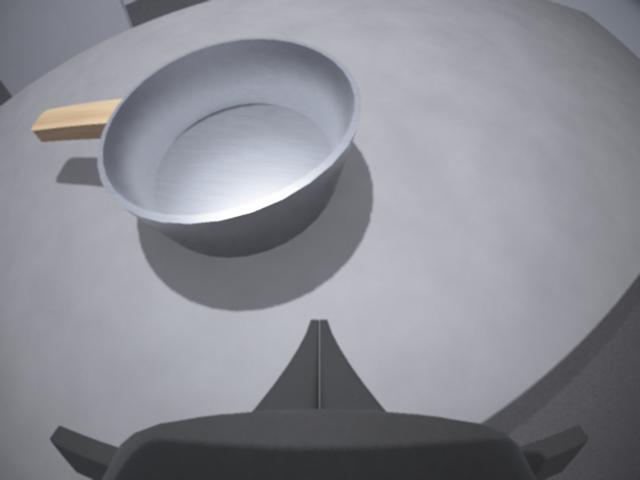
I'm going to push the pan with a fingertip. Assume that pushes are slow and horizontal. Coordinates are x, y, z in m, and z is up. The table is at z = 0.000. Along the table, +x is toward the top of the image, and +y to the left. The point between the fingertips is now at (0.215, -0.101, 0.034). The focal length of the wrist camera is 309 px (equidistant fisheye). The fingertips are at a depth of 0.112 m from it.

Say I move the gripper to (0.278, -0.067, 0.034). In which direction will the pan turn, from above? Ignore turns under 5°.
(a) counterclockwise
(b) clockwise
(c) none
c
